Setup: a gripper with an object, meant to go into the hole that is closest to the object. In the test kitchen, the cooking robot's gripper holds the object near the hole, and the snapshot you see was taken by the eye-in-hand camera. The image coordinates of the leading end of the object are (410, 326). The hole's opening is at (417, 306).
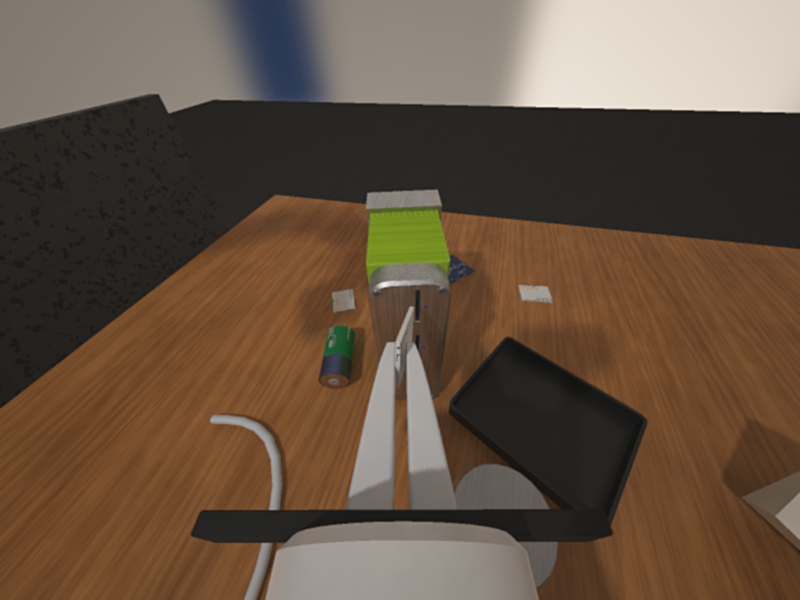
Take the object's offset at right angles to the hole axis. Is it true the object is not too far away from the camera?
No
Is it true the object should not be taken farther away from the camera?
Yes
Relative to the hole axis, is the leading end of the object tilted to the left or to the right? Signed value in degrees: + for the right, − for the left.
12
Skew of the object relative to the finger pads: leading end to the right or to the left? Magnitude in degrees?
12 degrees right
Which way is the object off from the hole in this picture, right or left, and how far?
Left, 4.5 mm
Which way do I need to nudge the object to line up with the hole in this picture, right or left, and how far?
Right, 4.5 mm
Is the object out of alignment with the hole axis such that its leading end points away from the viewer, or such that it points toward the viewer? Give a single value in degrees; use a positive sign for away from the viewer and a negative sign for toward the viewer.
20
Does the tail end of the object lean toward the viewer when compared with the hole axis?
Yes
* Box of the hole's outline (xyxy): [415, 290, 420, 321]
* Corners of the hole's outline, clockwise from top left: (415, 290), (420, 290), (419, 321), (415, 321)
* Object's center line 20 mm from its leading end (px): (403, 349)
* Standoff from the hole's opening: 11.8 mm
